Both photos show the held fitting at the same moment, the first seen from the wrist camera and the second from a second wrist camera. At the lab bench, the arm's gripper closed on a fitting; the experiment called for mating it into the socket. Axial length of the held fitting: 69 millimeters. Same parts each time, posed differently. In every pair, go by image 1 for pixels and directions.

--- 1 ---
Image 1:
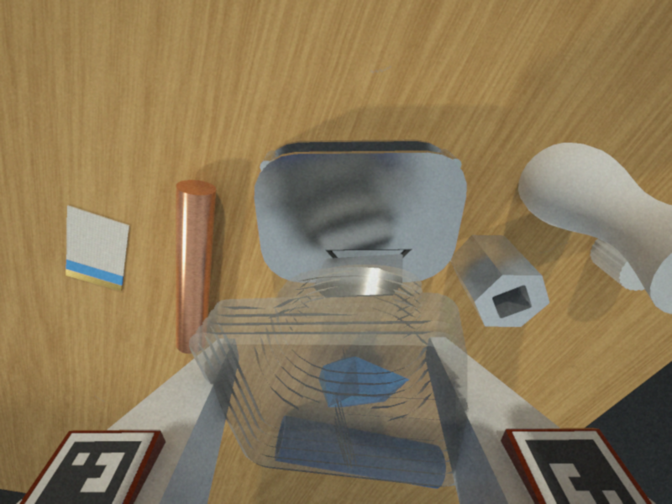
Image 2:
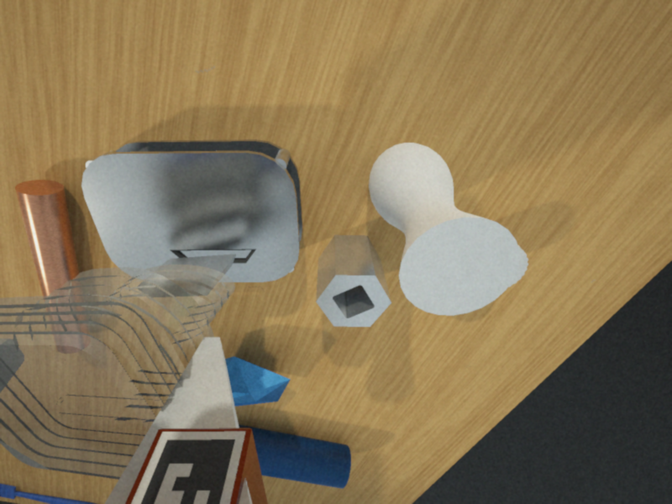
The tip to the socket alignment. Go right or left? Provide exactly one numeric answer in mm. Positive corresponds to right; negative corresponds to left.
2.1
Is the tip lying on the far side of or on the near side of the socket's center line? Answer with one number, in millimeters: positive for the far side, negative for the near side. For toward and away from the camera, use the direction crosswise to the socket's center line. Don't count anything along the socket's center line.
-1.4
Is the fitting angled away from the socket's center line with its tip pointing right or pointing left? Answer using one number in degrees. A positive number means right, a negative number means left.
11
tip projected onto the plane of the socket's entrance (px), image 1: (362, 254)

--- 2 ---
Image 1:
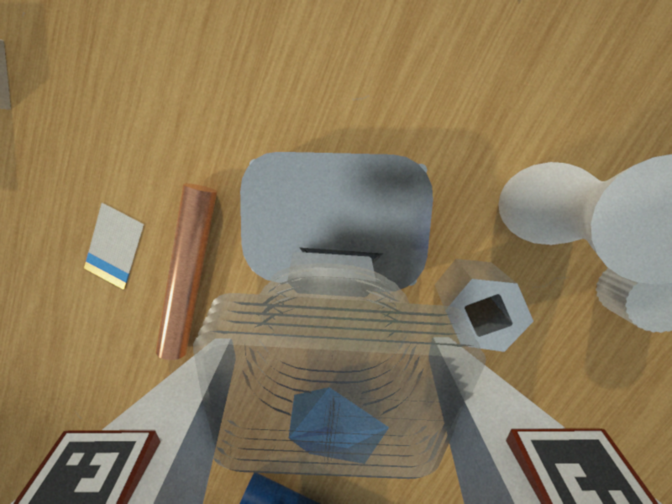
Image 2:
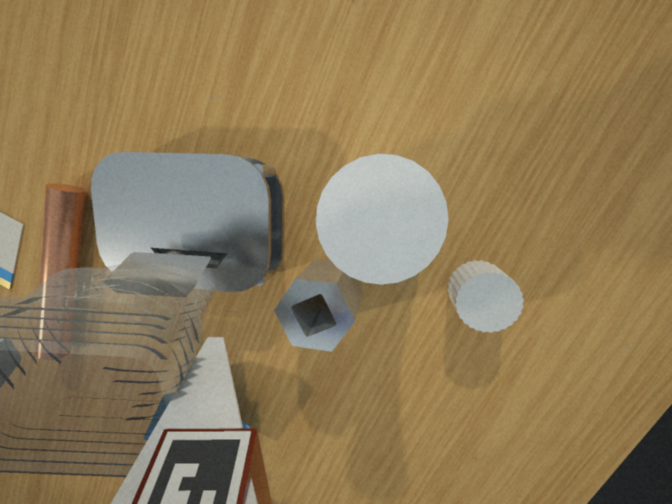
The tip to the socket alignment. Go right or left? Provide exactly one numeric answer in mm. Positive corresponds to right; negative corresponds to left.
2.3
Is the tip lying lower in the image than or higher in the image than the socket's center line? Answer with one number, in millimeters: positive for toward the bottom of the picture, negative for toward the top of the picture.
-1.1
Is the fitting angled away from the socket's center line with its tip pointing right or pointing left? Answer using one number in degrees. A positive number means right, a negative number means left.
-10
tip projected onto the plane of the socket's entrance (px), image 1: (334, 255)

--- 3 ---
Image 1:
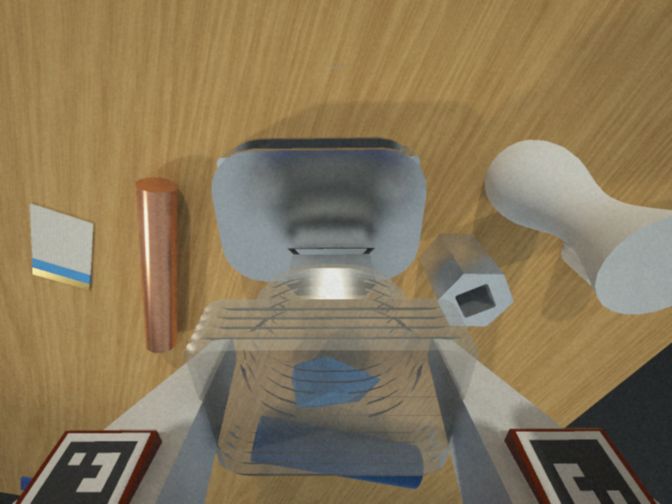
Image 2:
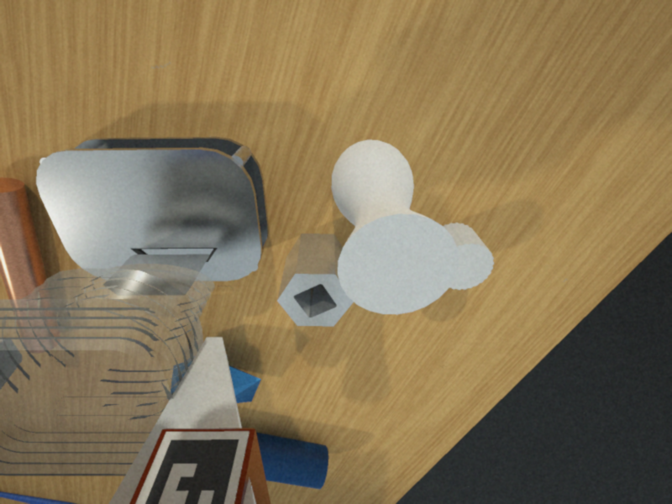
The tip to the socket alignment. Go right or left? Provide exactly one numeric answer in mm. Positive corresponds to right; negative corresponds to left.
0.0
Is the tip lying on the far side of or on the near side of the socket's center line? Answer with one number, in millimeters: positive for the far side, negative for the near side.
0.0
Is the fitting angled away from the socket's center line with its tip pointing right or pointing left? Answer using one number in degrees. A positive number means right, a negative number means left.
0
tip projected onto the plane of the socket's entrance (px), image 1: (331, 255)

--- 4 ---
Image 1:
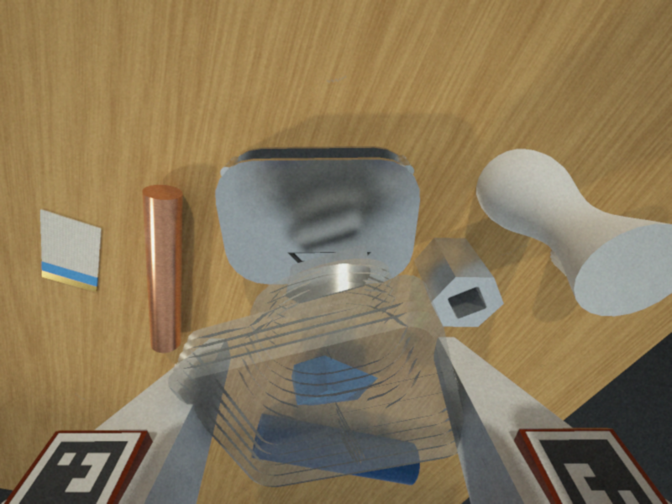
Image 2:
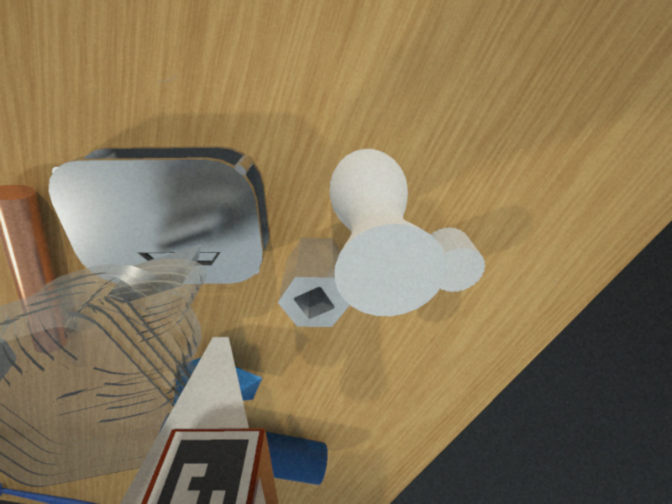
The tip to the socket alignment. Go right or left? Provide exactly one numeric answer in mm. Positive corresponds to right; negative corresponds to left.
0.0
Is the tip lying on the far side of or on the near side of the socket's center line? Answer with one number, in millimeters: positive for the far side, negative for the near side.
-4.7
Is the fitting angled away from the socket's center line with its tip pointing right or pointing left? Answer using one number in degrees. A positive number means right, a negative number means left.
0
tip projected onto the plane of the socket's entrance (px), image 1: (329, 249)

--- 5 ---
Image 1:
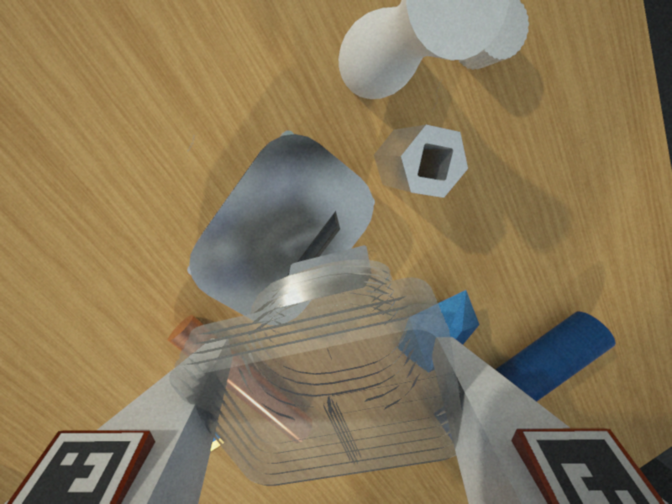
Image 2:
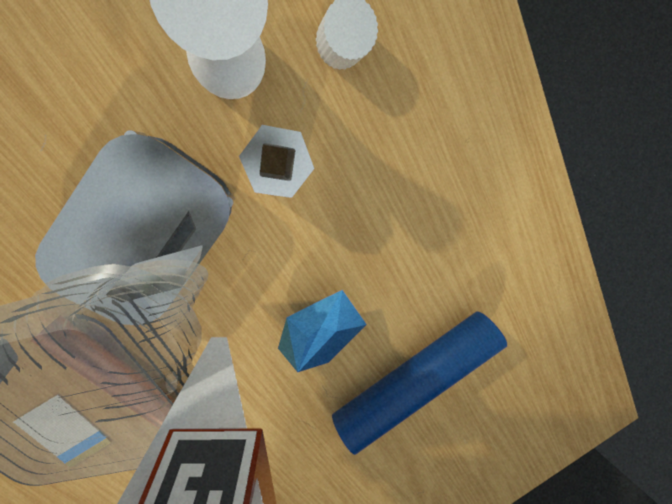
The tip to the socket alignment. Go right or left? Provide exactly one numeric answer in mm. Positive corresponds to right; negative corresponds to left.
-2.3
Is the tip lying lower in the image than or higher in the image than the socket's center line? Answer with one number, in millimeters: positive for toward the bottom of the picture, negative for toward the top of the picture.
0.8
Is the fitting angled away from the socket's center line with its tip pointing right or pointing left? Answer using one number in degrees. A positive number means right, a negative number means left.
12
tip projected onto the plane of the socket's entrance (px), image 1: (322, 248)

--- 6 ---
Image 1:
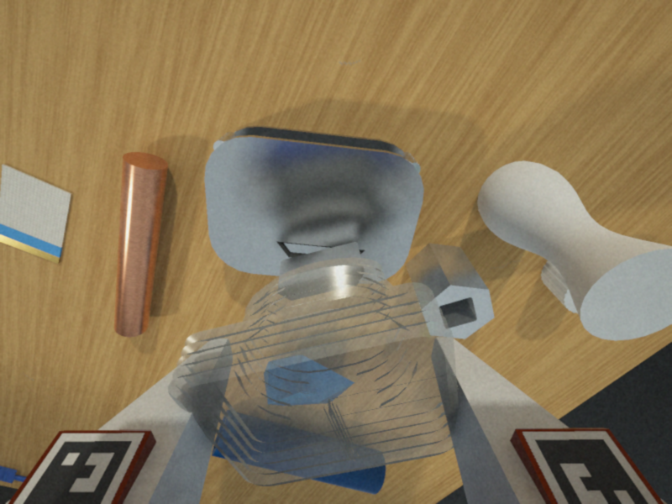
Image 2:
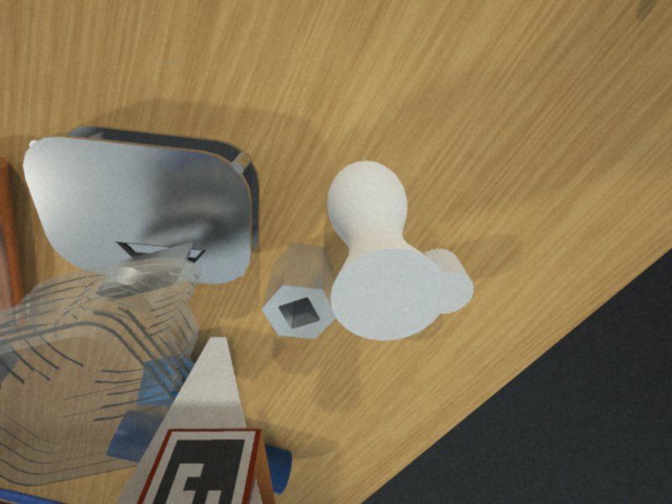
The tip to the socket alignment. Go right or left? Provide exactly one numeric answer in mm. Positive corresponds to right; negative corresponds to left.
0.1
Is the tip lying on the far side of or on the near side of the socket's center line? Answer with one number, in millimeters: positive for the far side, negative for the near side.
0.0
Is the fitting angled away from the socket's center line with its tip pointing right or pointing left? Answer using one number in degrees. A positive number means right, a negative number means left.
-4
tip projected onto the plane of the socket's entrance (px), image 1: (320, 253)
